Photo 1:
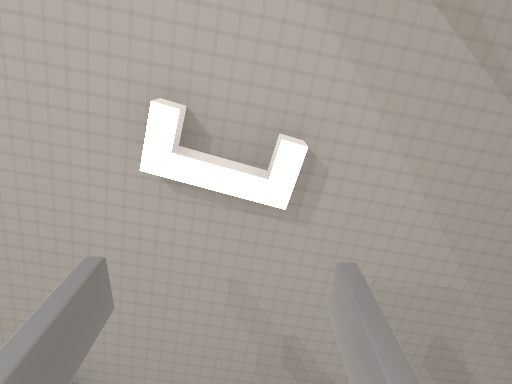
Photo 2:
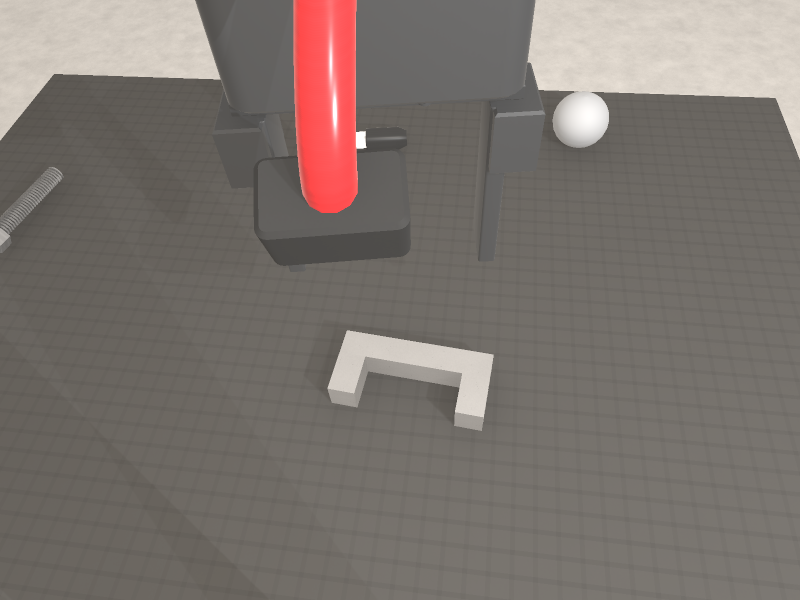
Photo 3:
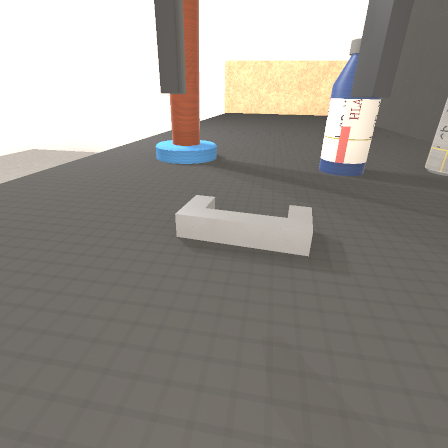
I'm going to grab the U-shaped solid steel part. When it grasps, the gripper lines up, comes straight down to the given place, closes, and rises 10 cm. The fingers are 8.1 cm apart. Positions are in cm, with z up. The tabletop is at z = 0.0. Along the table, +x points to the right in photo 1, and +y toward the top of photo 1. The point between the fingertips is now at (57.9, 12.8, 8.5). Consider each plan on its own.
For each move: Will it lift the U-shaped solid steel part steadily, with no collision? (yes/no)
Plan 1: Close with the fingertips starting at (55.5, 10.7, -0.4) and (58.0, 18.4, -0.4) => no
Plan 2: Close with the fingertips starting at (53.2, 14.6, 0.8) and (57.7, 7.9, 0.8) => no
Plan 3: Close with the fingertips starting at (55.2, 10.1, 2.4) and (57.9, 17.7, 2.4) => no
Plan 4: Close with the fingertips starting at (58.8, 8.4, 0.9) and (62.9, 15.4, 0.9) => no
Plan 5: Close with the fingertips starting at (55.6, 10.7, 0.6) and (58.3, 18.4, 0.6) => yes
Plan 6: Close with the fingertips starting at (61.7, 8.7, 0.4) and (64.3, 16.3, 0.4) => no
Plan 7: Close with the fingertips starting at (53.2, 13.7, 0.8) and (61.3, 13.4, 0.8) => no
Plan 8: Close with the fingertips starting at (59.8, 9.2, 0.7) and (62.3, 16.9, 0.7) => yes
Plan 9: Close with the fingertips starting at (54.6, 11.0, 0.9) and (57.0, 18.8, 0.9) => yes
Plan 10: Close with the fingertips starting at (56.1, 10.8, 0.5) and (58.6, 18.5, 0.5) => yes
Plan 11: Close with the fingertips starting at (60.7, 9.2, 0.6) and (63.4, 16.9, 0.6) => no
